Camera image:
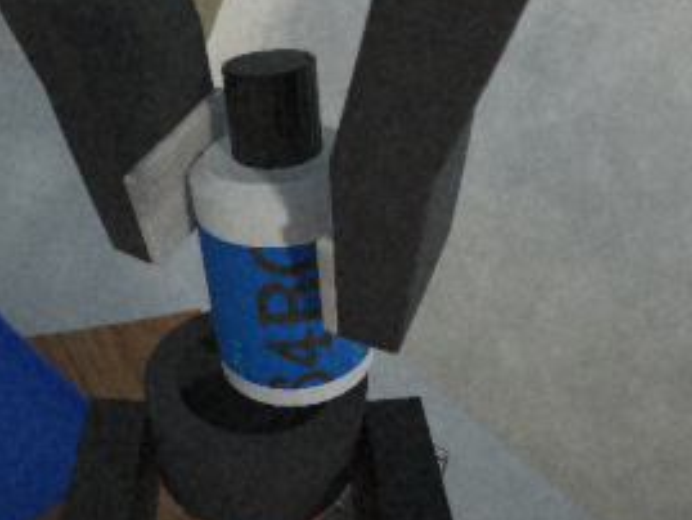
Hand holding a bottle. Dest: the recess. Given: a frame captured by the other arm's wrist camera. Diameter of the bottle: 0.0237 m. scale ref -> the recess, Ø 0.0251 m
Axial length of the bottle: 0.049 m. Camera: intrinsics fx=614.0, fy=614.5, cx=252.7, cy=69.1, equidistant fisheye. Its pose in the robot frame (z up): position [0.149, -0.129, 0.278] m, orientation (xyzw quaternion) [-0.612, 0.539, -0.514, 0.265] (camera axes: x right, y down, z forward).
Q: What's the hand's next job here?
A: Swing the bottle's rear end 6° right and 3° to the near side, pivoting on its leading end. Move the bottle 6.6 mm left and 1.6 mm to the near side. Then slide it straight in.
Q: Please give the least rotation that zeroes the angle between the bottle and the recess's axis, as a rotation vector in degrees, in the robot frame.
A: [6, -4, 1]
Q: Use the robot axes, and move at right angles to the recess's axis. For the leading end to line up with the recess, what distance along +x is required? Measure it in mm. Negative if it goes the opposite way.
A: -0.5
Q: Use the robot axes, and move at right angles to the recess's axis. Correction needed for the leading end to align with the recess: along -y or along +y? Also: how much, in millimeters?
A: +y, 6.4 mm
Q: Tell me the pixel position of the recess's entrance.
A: (255, 374)
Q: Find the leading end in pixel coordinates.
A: (298, 361)
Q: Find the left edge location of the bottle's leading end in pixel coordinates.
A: (236, 363)
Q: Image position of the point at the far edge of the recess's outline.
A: (259, 322)
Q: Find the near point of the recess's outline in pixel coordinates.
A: (251, 435)
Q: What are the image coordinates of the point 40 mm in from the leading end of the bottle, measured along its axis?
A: (275, 128)
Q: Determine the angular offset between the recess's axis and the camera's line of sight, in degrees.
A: 43°
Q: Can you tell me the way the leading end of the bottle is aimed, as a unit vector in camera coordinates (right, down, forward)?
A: [0.11, 0.96, 0.27]
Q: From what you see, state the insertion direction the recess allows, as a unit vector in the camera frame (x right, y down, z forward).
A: [0.00, 0.95, 0.32]
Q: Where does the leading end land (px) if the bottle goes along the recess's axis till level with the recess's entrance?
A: (297, 368)
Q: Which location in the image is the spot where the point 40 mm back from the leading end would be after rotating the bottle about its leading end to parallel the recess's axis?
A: (309, 133)
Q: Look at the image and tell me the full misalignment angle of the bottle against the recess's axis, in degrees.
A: 7°
